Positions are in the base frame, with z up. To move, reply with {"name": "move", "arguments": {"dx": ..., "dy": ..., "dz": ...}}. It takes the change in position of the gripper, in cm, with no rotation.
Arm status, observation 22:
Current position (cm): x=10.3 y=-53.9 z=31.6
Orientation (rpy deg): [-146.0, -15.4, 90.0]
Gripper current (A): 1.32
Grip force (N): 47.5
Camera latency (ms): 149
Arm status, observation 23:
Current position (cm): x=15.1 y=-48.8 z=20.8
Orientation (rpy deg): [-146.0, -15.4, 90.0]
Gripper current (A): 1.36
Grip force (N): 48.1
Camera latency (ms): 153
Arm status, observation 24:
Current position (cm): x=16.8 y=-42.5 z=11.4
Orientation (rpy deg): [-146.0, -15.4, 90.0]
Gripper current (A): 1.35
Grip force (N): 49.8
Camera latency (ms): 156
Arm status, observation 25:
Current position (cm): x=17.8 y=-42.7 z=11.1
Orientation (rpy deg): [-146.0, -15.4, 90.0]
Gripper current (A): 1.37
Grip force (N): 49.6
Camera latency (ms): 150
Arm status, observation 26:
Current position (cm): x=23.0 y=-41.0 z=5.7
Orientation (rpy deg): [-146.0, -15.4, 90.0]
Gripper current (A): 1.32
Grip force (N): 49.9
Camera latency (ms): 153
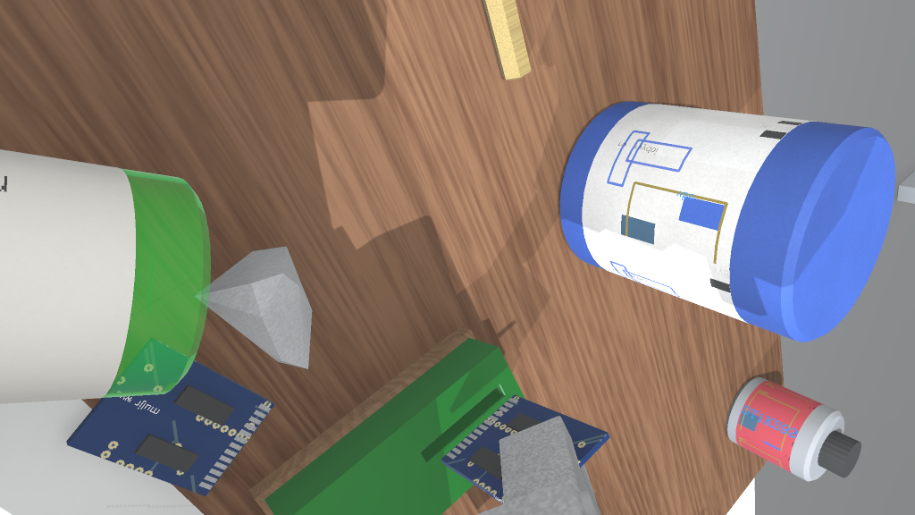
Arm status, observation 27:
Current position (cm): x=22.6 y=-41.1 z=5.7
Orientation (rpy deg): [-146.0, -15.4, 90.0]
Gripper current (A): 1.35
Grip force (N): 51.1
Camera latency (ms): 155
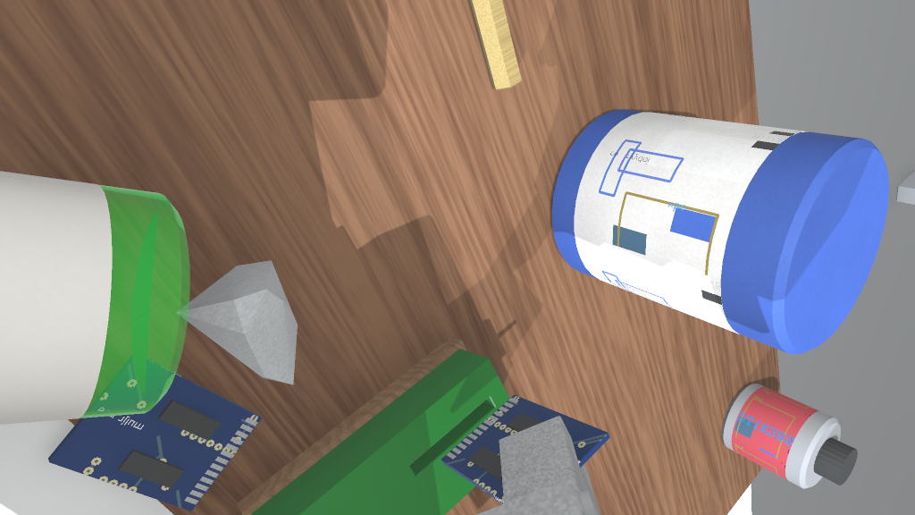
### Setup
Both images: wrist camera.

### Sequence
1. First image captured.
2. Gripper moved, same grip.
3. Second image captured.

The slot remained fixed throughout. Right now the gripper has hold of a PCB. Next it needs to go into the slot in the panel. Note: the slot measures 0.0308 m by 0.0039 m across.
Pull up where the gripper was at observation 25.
x=17.8 y=-42.7 z=11.1
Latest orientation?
[-146.0, -15.4, 90.0]
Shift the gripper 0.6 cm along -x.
{"name": "move", "arguments": {"dx": -0.6, "dy": 0.0, "dz": 0.0}}
